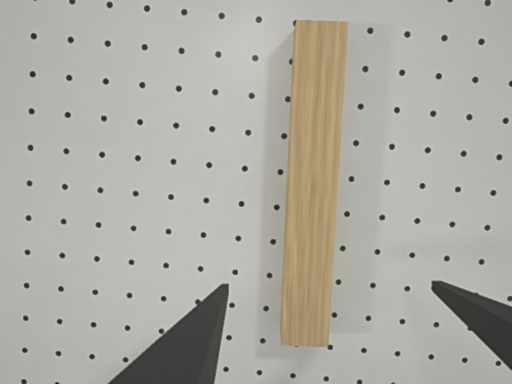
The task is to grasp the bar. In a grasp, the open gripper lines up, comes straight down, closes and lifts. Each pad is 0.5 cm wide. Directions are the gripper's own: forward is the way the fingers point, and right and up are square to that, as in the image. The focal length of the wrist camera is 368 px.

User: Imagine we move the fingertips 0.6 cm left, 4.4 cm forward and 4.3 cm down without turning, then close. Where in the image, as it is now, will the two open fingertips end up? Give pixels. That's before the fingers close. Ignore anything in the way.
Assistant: [226, 331] and [382, 329]

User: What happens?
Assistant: It's held firmly, and lifts cleanly.
